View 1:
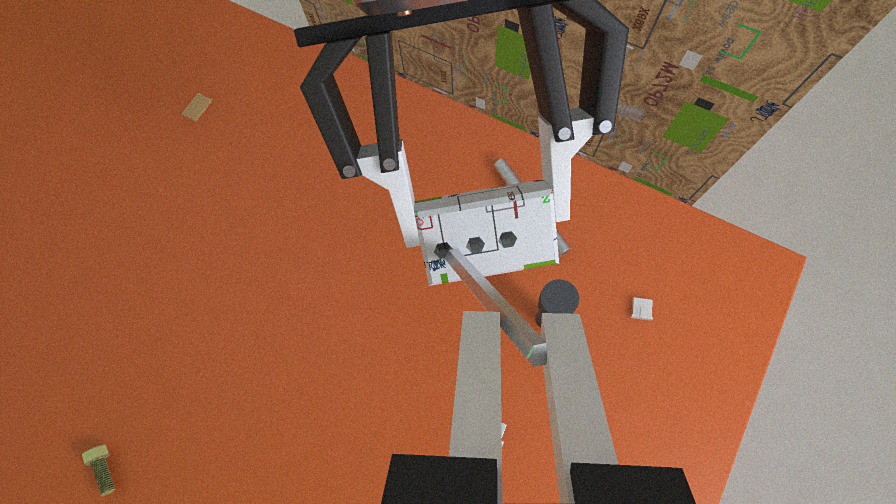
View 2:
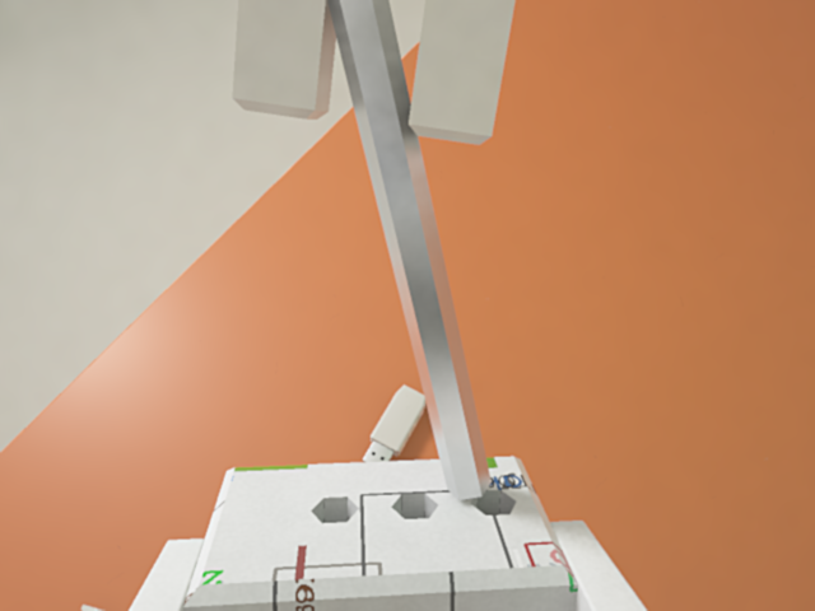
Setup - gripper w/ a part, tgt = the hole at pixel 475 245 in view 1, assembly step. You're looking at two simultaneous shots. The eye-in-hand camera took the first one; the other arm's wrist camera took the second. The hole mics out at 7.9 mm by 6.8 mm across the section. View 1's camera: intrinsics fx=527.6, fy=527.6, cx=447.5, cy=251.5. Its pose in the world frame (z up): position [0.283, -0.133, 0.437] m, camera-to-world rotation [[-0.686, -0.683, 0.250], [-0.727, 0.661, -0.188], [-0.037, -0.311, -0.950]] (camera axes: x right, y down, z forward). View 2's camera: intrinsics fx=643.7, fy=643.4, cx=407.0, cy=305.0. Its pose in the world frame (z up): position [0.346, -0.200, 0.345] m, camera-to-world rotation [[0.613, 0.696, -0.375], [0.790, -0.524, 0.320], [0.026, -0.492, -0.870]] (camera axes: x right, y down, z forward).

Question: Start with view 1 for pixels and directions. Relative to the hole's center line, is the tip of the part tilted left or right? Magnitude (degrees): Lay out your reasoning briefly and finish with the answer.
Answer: Tip at [453, 256]
50 mm back along its center line: [497, 306]
If it were straight, that would be at [462, 321]
The difference has a component of 36.9 px right
At about 3.19 px/mm, that's 36.9 / 3.19 = 11.6 mm
Its tail end leans asin(11.6 / 50) = 13° that way, so its tip points left
=> Left, 13°

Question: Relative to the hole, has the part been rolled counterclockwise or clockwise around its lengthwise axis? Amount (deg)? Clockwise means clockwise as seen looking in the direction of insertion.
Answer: Clockwise, 7°

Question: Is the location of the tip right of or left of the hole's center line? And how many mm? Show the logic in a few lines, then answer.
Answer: Tip at [453, 256], hole at [475, 245]
Gap along the axis ≈ 1.1 mm
Pushed straight in, it lands at [453, 255]
Its miss has a component of 23.9 px left
Scale that way ≈ 2.49 px/mm
Offset = 23.9 / 2.49 = 9.6 mm
=> Left, 9.6 mm

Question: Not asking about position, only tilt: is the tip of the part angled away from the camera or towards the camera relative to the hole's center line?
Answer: Away

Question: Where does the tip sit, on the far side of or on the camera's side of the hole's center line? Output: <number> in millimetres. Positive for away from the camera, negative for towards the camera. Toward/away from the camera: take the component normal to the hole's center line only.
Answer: 2.6
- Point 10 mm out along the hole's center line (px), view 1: [478, 255]
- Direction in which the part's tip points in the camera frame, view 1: [-0.27, -0.31, 0.91]
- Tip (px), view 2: [469, 487]
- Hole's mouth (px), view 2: [415, 505]
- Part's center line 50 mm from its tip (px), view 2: [404, 202]
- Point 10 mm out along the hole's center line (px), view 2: [415, 452]
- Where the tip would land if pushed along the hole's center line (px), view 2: [469, 493]

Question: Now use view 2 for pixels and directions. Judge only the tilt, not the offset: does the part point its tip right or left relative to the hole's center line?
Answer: Right

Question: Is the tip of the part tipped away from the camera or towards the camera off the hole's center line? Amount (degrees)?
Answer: Away, 5°

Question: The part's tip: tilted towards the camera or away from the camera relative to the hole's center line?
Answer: Away
